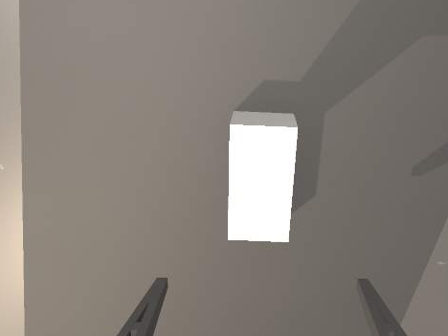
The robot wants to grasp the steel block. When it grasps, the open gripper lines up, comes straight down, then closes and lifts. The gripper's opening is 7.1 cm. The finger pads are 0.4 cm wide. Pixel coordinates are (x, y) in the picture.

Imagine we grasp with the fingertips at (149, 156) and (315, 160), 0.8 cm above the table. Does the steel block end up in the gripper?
Yes
